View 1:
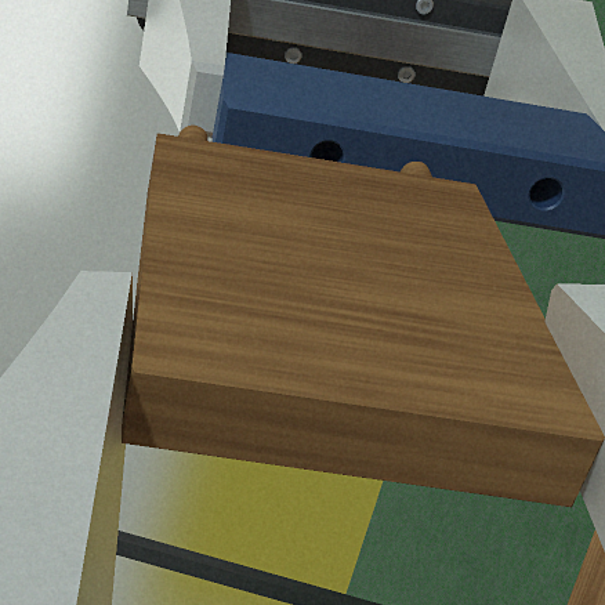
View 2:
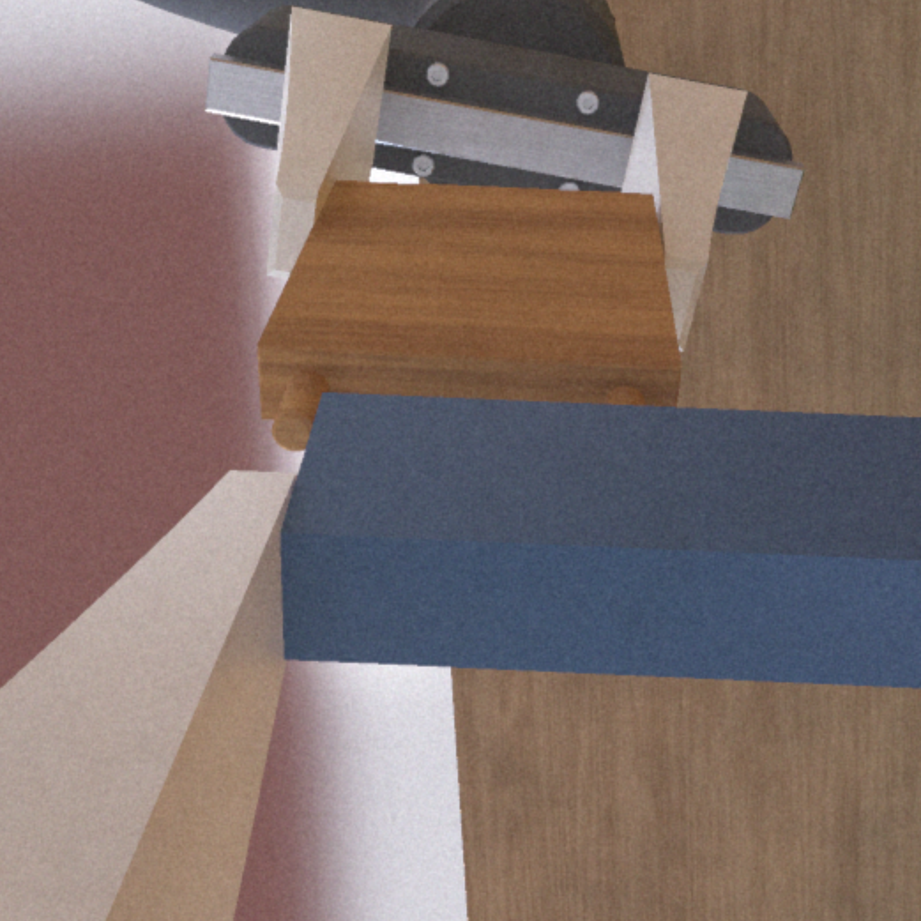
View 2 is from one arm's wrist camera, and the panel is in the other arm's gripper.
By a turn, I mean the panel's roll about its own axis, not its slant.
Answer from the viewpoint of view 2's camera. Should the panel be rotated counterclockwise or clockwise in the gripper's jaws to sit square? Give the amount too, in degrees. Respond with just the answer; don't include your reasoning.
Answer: Clockwise, 8°

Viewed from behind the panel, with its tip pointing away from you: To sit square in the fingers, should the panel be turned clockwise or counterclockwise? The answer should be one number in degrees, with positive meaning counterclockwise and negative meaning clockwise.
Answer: 8

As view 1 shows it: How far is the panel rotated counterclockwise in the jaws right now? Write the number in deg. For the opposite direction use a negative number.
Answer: -8
